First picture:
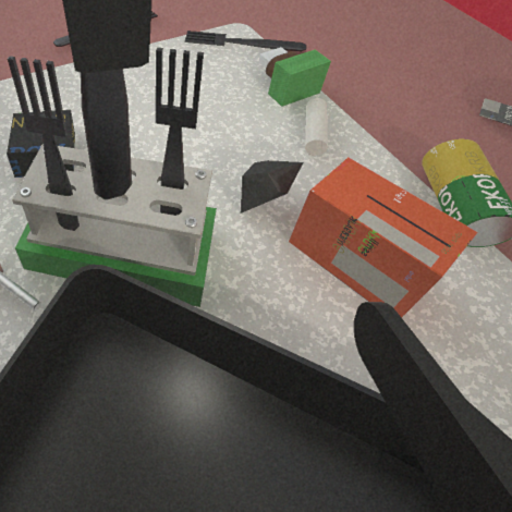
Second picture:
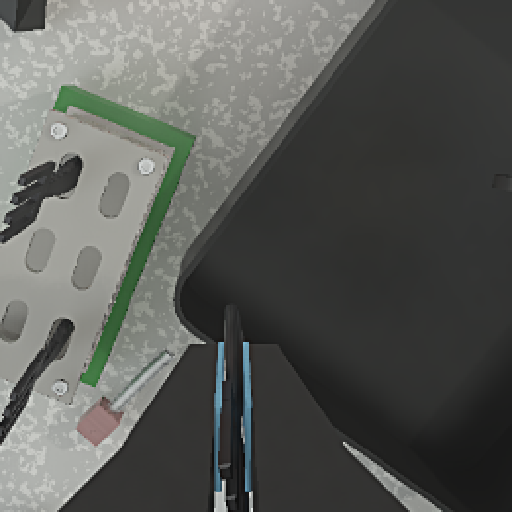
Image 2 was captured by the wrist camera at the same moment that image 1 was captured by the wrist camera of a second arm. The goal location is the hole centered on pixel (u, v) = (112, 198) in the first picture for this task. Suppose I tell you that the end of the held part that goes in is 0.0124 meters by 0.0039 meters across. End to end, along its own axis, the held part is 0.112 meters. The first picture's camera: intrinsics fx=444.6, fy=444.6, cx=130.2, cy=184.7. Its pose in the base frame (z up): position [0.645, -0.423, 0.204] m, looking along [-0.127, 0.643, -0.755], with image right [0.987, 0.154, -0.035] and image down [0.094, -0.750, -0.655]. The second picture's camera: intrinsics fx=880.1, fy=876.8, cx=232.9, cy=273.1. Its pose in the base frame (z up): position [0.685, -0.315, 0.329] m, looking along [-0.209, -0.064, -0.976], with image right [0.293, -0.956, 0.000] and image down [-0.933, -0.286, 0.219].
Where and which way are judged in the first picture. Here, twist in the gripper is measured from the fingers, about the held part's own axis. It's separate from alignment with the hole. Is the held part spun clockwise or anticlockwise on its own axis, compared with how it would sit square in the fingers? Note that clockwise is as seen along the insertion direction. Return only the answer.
Anticlockwise
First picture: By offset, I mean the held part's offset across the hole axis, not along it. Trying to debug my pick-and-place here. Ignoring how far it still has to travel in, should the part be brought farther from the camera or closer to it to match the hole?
Farther
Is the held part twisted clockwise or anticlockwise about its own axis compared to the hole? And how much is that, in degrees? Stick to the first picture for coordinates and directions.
33° anticlockwise
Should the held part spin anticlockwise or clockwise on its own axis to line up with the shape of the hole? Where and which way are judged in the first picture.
Clockwise
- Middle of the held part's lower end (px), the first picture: [113, 195]
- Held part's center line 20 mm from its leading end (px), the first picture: [109, 150]
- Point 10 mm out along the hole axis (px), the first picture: [110, 185]
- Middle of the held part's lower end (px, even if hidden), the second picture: [234, 321]
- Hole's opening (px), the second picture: [86, 268]
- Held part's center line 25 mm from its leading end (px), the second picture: [234, 348]
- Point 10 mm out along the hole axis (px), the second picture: [81, 274]
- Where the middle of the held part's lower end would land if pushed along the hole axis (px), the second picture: [234, 271]
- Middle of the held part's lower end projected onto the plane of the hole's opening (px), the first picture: [123, 289]
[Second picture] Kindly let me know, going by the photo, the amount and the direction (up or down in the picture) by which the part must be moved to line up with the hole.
Up, 1 mm
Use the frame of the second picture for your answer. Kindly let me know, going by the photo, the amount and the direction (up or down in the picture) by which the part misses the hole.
Down, 1 mm
